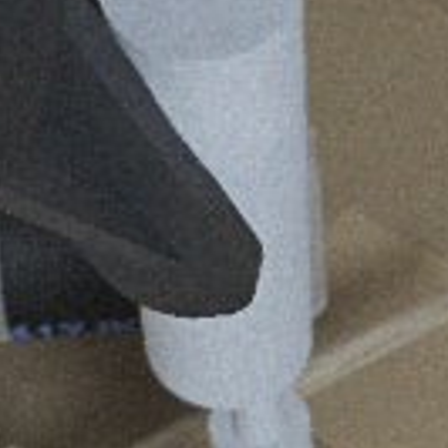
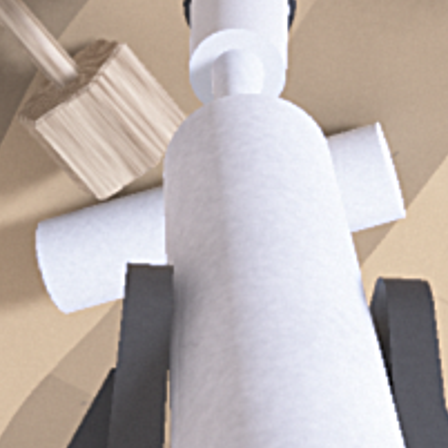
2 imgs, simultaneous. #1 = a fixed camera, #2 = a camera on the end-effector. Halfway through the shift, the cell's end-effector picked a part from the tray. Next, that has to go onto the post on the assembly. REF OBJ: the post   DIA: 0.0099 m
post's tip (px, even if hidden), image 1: [253, 357]
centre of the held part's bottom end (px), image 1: [229, 337]
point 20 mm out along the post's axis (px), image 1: [241, 223]
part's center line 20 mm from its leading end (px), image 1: [218, 214]
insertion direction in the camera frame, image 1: [0.00, 0.56, 0.83]
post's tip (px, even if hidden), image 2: [235, 125]
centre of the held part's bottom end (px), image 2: [247, 168]
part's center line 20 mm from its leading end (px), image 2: [264, 293]
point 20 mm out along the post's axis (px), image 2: [231, 245]
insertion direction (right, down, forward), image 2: [-0.02, -0.46, 0.89]
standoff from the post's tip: 4.6 mm
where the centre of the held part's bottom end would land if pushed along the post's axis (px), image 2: [247, 143]
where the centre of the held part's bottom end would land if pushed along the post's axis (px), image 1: [232, 366]

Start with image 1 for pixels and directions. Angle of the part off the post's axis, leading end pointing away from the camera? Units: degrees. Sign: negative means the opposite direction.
4.2

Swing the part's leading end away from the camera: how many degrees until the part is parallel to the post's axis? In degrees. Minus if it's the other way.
-4.2

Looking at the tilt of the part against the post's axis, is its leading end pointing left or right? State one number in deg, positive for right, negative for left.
-0.6

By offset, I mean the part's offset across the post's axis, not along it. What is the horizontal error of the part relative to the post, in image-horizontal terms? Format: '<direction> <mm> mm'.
left 1.9 mm

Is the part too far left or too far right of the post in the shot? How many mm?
Left, 1.9 mm

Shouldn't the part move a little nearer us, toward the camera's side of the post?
No

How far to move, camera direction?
0.7 mm away from the camera.

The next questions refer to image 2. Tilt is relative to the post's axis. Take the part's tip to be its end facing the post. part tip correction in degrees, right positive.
4.0

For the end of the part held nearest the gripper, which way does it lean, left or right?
right
